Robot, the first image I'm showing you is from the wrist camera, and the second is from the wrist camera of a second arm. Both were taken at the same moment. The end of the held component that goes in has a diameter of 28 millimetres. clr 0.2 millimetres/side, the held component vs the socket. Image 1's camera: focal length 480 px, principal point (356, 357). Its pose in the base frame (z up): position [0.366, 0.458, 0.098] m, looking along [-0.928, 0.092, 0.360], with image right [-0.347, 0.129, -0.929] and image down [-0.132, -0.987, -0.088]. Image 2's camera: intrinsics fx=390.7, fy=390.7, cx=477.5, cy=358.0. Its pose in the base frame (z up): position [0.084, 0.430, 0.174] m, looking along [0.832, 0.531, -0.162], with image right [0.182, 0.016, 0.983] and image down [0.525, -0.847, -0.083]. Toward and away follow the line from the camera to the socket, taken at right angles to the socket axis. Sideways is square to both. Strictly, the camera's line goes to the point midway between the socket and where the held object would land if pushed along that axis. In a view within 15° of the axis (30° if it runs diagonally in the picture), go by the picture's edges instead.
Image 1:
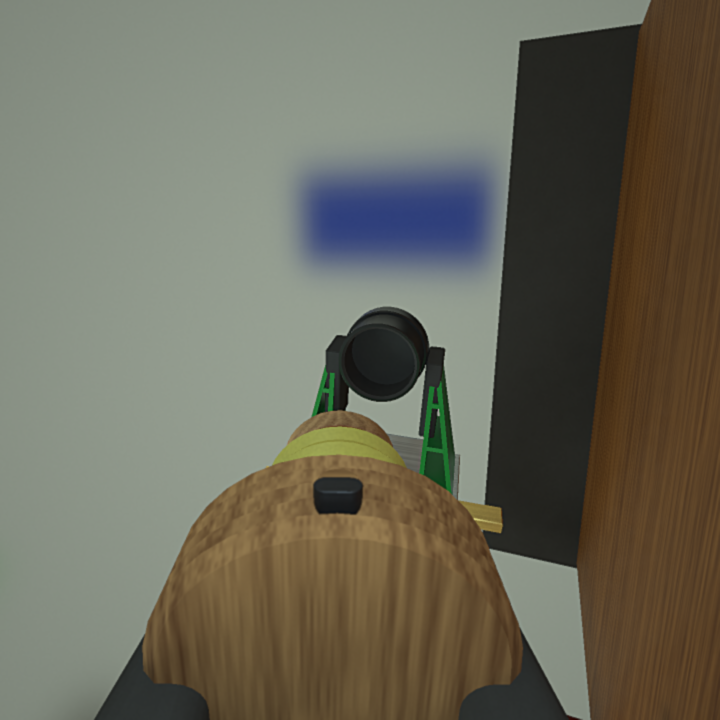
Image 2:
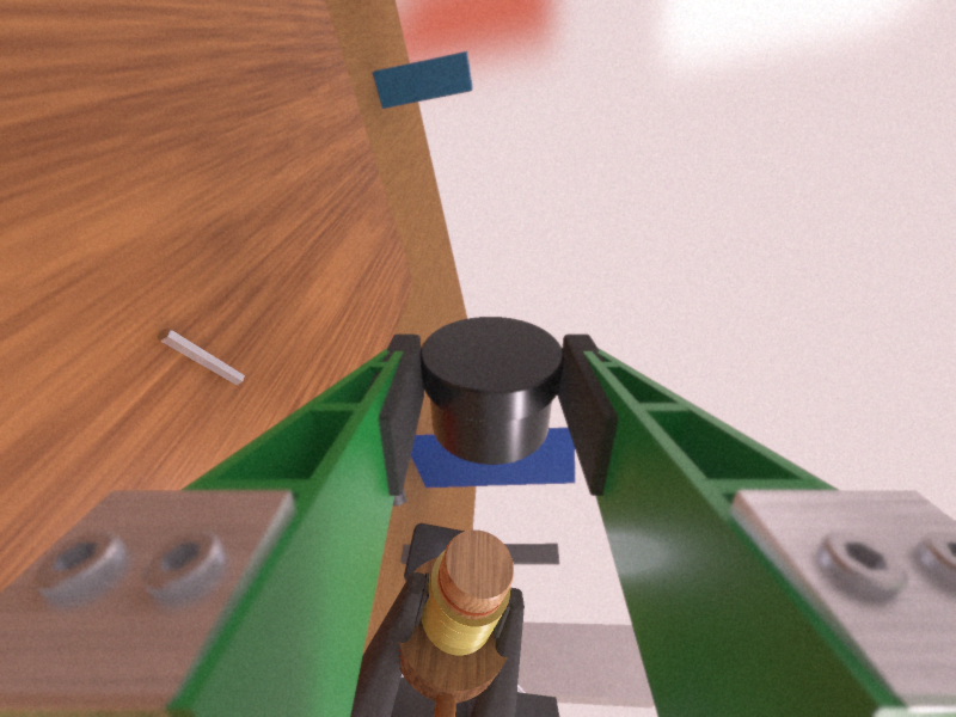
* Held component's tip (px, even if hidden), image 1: (339, 457)
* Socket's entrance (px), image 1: (378, 364)
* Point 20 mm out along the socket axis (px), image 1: (368, 382)
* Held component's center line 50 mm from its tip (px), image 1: (335, 625)
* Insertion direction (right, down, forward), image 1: [0.22, -0.31, 0.92]
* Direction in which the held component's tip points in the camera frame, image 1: [-0.02, -0.33, 0.94]
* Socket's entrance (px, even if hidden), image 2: (490, 421)
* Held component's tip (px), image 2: (480, 561)
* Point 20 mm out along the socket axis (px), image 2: (489, 469)
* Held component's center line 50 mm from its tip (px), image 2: (453, 621)
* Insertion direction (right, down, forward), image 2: [0.00, -0.84, -0.55]
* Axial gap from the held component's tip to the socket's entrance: 72 mm
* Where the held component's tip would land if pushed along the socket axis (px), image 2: (480, 422)
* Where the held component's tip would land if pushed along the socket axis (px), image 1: (385, 366)

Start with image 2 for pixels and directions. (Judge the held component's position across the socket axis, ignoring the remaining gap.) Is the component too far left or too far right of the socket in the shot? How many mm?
Left, 3 mm

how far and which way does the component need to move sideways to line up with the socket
3 mm right

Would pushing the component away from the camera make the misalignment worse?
No
